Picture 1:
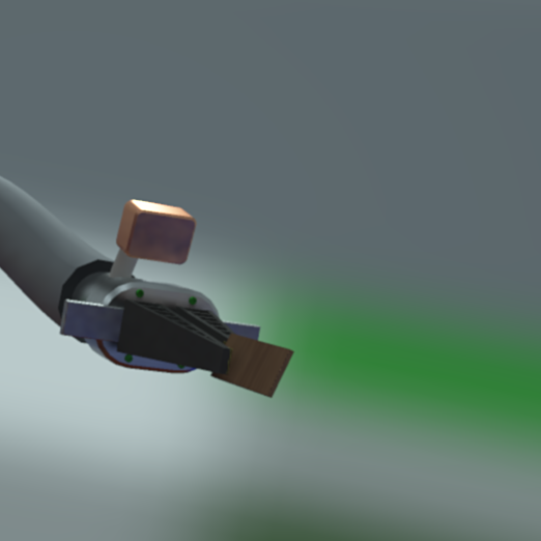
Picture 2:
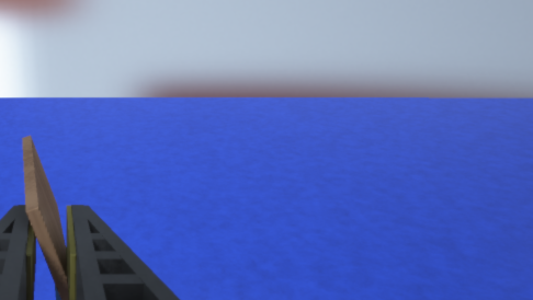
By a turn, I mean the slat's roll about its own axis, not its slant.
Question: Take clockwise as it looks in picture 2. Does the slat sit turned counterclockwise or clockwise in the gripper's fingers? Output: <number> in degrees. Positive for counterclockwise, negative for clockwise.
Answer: 19.7
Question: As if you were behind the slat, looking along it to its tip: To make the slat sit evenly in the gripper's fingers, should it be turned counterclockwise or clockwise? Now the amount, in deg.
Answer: 19.7 degrees clockwise
